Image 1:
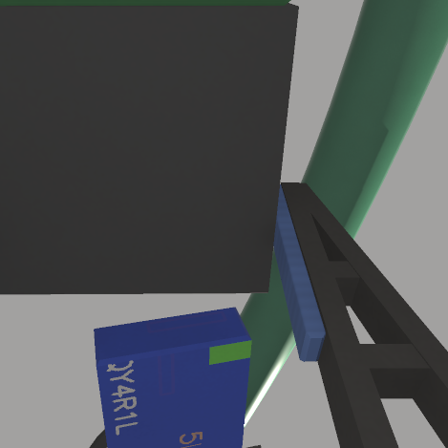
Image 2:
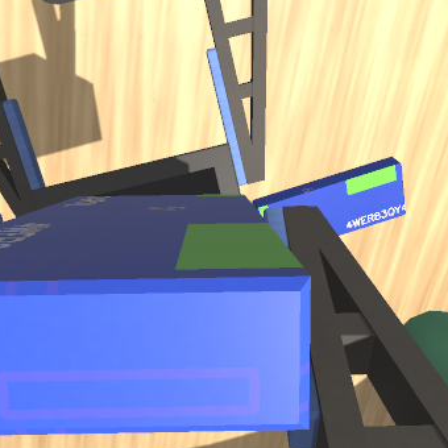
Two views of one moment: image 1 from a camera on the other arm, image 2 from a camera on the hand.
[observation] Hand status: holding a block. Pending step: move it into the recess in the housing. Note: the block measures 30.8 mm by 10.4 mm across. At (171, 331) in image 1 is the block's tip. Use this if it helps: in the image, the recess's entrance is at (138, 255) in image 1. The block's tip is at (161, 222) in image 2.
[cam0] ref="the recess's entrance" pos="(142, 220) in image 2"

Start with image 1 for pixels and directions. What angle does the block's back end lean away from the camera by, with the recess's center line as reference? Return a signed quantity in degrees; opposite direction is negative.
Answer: 0
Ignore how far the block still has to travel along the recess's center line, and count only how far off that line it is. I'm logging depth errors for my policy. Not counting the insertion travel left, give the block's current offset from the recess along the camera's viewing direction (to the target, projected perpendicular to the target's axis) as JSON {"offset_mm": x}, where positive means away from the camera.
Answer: {"offset_mm": -0.6}
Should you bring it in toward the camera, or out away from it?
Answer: Out away from it
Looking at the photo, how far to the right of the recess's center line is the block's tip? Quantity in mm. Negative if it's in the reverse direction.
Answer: 5.7
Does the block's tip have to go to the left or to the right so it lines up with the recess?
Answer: Left
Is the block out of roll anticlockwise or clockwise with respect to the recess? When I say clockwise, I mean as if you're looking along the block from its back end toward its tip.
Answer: Clockwise
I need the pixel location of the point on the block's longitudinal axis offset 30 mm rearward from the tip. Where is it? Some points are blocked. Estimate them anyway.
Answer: (173, 427)
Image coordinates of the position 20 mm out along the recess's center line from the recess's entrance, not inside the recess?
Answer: (143, 336)
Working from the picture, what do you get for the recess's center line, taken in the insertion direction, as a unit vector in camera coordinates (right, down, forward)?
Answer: [0.00, -0.87, -0.49]
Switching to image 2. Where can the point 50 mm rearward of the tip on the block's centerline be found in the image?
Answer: (127, 274)
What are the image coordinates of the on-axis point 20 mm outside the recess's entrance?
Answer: (131, 231)
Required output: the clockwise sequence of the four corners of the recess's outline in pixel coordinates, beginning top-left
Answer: (54, 205), (214, 166), (230, 234), (73, 271)
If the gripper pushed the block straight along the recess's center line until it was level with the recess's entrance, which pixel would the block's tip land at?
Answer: (168, 213)
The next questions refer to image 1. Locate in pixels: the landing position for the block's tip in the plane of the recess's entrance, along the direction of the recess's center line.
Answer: (169, 255)
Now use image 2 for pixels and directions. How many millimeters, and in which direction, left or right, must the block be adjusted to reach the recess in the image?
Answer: 5.5 mm, left
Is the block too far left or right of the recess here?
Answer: right
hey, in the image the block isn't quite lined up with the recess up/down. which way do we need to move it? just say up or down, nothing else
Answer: down
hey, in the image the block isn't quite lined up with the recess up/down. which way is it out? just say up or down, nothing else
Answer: up
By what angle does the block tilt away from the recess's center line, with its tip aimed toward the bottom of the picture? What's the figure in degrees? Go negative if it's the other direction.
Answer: 0
